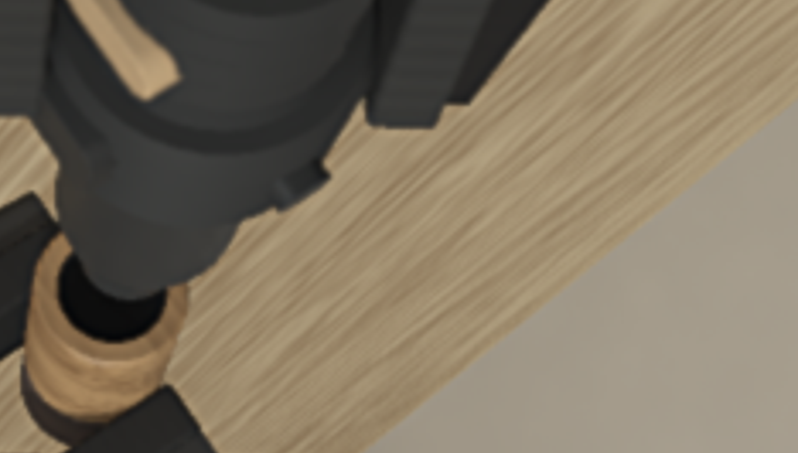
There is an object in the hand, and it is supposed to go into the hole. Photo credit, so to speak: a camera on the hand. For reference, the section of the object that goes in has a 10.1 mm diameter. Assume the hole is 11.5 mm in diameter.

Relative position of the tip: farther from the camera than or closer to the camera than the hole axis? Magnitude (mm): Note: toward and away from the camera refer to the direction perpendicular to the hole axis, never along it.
farther, 2.1 mm
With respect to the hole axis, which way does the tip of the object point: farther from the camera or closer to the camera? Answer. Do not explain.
farther
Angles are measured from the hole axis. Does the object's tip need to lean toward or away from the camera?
It needs to lean toward the camera.
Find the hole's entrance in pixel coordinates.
(111, 289)
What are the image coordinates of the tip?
(128, 250)
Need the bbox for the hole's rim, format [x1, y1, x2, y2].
[55, 236, 168, 343]
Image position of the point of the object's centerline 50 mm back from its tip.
(185, 87)
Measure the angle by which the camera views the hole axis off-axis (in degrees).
20°
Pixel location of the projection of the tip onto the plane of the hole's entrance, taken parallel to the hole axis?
(122, 272)
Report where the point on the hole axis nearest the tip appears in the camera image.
(117, 267)
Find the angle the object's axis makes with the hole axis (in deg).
6°
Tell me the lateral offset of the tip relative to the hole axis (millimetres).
2.2 mm
